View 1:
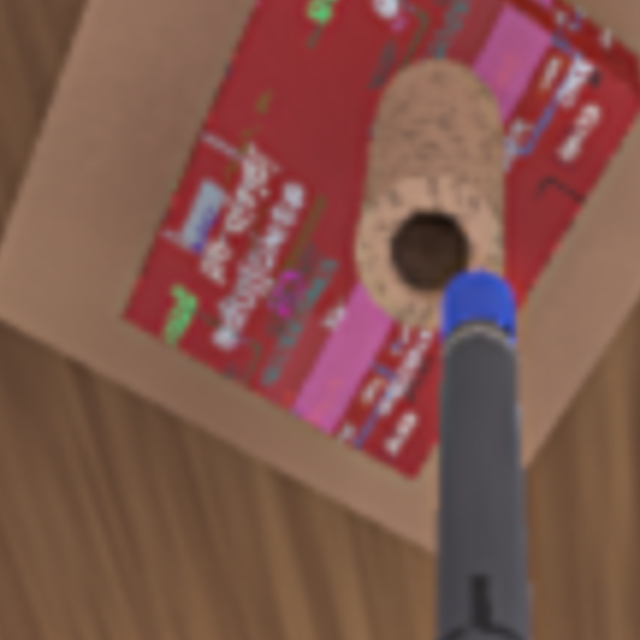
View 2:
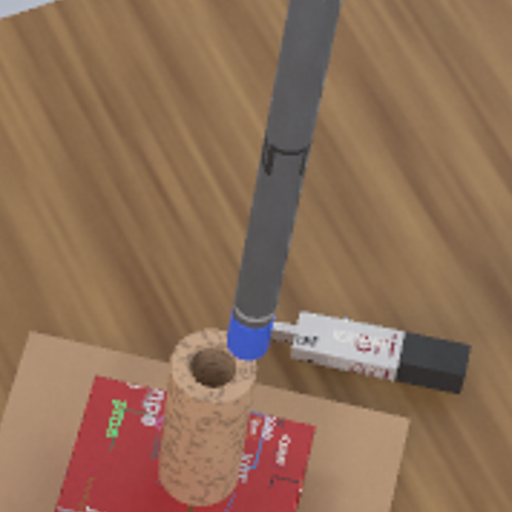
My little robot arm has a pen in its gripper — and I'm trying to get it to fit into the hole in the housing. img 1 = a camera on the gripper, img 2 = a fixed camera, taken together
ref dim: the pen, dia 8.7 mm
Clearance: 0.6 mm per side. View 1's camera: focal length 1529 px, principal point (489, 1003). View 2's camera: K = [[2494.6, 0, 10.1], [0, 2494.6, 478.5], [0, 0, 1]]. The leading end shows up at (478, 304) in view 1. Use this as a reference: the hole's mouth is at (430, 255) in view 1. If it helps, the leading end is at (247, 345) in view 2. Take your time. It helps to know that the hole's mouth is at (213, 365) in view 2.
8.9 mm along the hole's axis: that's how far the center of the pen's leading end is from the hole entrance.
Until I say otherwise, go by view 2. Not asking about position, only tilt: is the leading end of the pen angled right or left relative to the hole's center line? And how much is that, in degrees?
Left, 1°
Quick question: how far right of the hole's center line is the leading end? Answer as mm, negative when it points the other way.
+6.2
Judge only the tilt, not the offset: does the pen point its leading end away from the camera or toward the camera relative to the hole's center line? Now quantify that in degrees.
Away, 1°
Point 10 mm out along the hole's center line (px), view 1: (428, 289)
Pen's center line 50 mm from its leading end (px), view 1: (481, 528)
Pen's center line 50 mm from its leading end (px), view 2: (274, 207)
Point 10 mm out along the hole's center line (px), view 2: (217, 340)
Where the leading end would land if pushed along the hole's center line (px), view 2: (243, 367)
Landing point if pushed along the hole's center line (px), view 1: (478, 274)
